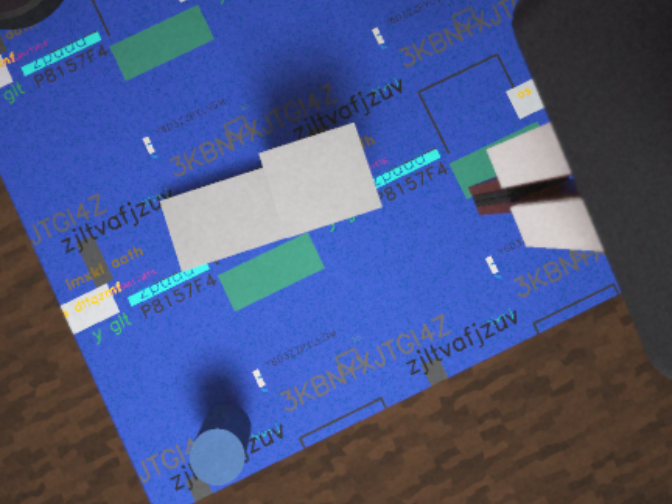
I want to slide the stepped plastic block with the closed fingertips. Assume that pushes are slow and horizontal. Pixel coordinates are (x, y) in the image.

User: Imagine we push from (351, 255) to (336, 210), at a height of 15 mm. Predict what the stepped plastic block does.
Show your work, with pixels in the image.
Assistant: In the image, it goes mostly up.
The center of mass is at (301, 191).
The push's line passes right of the center of mass.
Pushing up, right of the center of mass, turns it counterclockwise.
Answer: It slides, and turns counterclockwise by about 10° (seen from above).
